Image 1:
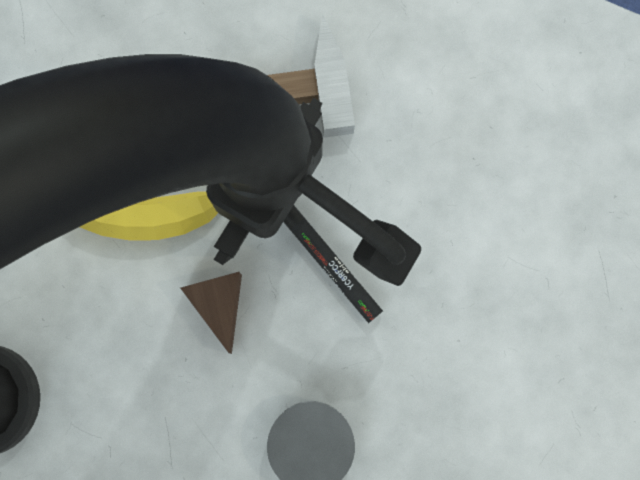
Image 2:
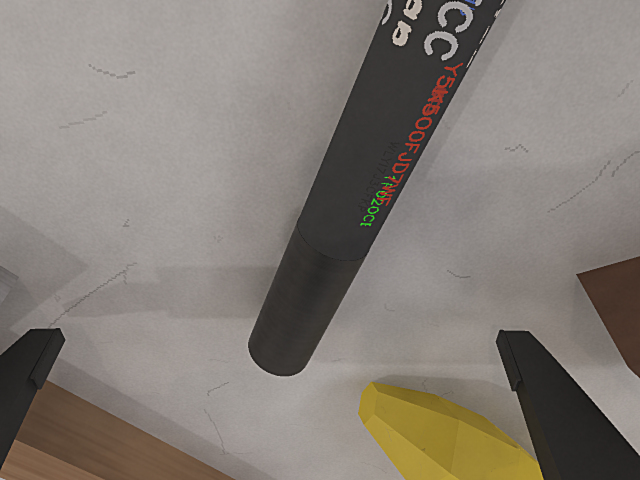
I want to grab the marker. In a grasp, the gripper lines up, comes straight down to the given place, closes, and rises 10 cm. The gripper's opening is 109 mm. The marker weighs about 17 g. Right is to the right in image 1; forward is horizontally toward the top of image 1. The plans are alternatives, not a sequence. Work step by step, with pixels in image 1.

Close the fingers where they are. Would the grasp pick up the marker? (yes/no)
Open fingertips: (237, 246) and (305, 137)
Their height above the table: 7 mm
Way in: clear.
The fingers overlap it by 9 mm from their tips.
Width at the pads: 17 mm
Once gripped, the pads press on it about 10° from head-on.
Weight: about 17 g
Center of mass: (320, 251), 65 mm horizontally from the middle of where it's gripped
The pads can hold that.
Answer: yes

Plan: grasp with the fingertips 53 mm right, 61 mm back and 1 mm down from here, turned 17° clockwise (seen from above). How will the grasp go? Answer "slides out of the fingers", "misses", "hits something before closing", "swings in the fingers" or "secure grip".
Open fingertips: (285, 308) and (383, 220)
Their height above the table: 6 mm
Way in: clear.
The fingers overlap it by 10 mm from their tips.
Width at the pads: 15 mm
Once gripped, the pads press on it head-on.
Weight: about 17 g
Center of mass: (320, 251), 15 mm horizontally from the middle of where it's gripped
The pads can hold that.
Answer: secure grip

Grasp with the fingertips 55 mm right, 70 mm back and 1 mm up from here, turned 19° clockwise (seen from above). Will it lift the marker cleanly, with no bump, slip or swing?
Open fingertips: (286, 317) and (387, 231)
Their height above the table: 8 mm
Way in: clear.
The fingers overlap it by 8 mm from their tips.
Width at the pads: 15 mm
Once gripped, the pads press on it head-on.
Weight: about 17 g
Center of mass: (320, 251), 23 mm horizontally from the middle of where it's gripped
The pads can hold that.
Answer: Yes
